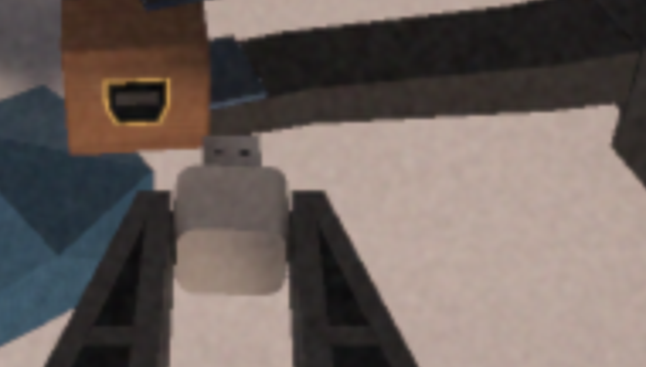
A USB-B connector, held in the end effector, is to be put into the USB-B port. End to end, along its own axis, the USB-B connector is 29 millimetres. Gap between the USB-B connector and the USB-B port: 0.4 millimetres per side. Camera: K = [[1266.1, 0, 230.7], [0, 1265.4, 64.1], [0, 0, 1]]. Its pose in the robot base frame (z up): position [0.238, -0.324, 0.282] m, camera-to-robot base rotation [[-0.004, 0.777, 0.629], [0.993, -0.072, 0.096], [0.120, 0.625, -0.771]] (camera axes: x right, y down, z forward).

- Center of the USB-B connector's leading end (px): (231,159)
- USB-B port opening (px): (137,102)
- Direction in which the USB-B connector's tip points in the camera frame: [0.00, -0.35, 0.94]
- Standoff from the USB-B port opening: 15.1 mm
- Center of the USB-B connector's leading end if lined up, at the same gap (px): (141,171)
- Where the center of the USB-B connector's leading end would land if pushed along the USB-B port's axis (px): (221,90)

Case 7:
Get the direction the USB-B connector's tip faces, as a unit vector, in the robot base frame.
[0.32, 0.12, -0.94]

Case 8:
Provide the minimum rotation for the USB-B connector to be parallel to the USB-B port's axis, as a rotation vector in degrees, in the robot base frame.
[-5, 18, 0]

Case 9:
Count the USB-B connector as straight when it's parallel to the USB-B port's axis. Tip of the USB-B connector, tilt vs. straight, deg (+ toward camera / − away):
-19°

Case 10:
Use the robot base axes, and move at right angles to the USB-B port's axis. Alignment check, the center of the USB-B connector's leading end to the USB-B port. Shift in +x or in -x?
+x

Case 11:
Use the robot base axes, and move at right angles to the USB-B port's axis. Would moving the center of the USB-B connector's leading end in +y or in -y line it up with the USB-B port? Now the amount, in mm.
12.7 mm -y

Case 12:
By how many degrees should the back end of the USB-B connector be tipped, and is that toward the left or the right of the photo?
4°, toward the right.

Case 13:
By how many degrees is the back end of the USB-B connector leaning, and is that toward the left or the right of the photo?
4°, toward the left.

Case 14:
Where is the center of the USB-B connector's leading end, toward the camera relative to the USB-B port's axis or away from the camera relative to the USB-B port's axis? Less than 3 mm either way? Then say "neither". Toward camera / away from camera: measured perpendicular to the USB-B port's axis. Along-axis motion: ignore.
neither
